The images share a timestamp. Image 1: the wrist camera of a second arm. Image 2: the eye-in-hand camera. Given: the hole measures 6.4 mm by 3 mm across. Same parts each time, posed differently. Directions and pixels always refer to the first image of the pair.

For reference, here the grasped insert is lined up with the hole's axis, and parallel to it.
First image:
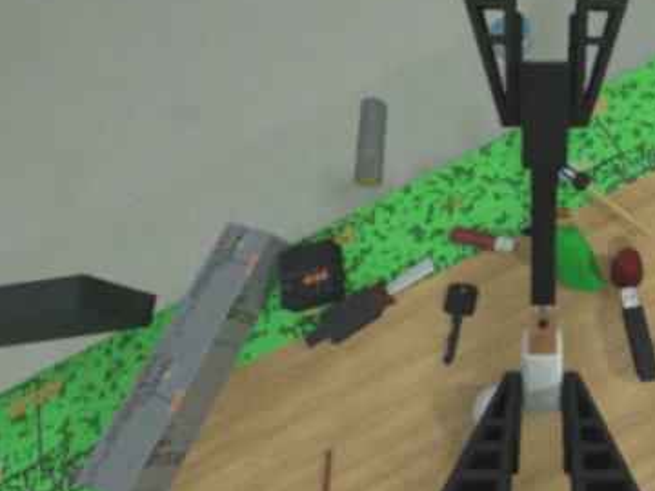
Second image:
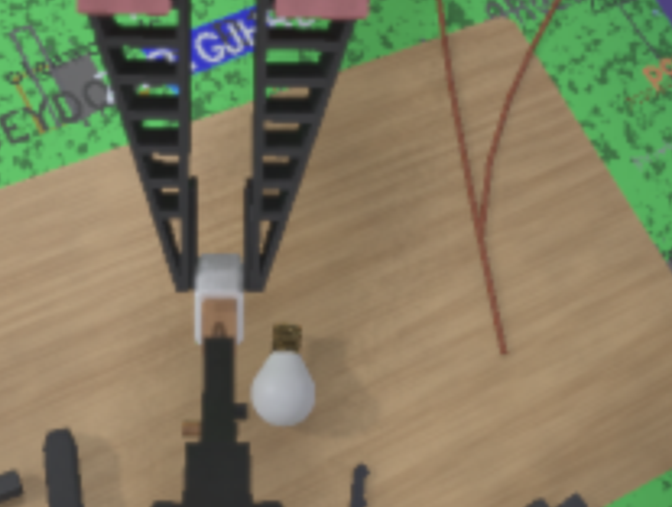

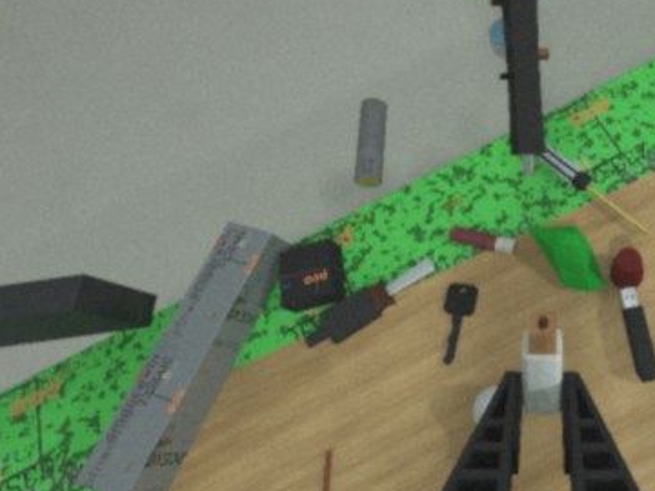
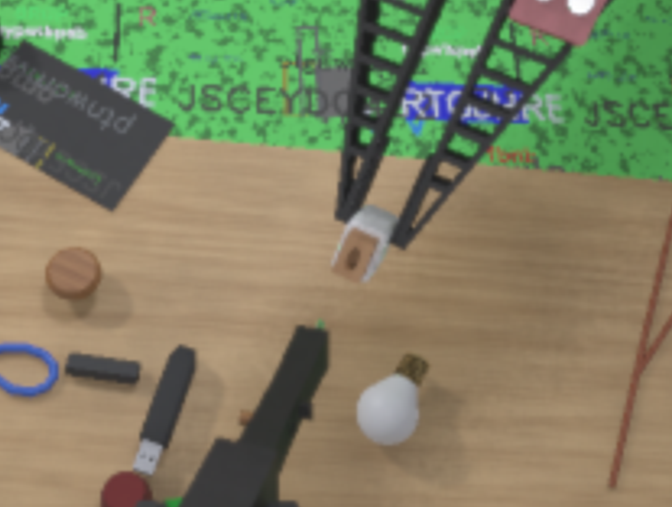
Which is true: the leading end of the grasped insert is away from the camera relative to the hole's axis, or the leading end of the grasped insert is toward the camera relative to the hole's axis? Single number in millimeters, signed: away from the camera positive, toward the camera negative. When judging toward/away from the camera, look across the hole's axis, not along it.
+1
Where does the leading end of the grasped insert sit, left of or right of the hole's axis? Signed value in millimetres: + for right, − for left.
-4
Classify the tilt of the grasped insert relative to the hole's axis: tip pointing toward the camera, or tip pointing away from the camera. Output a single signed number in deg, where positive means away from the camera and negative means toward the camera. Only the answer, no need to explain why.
-13
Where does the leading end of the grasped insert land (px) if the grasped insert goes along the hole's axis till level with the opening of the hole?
(529, 320)
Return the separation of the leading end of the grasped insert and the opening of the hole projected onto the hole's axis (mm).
39 mm

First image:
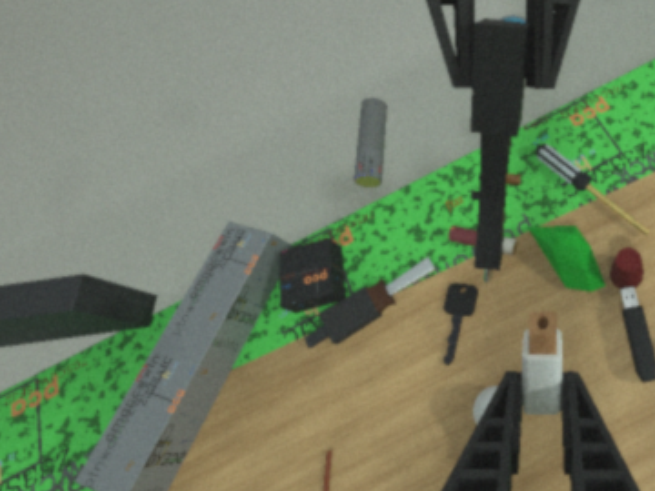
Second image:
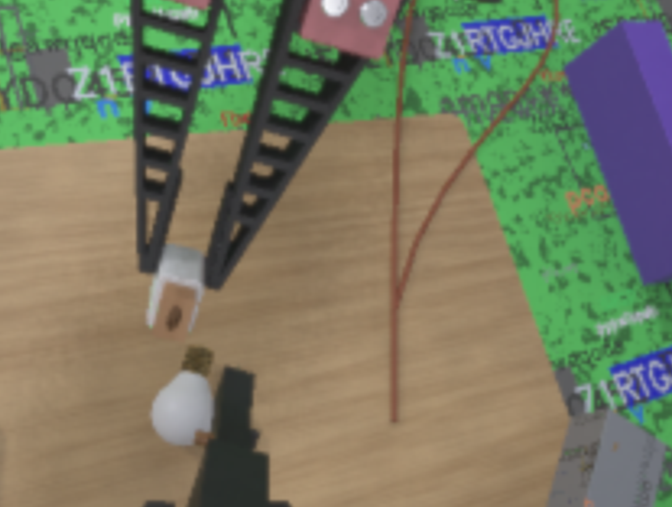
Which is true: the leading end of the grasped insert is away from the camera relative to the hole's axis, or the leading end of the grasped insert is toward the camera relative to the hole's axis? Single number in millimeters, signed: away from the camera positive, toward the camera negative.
+5
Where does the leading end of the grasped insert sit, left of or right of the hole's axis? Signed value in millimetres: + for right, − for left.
-14
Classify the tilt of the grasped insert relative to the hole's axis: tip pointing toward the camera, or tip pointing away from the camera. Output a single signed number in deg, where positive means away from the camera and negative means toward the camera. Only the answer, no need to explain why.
+6
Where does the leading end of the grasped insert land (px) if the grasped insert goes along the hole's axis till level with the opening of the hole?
(488, 313)
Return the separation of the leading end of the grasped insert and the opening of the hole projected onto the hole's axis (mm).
11 mm
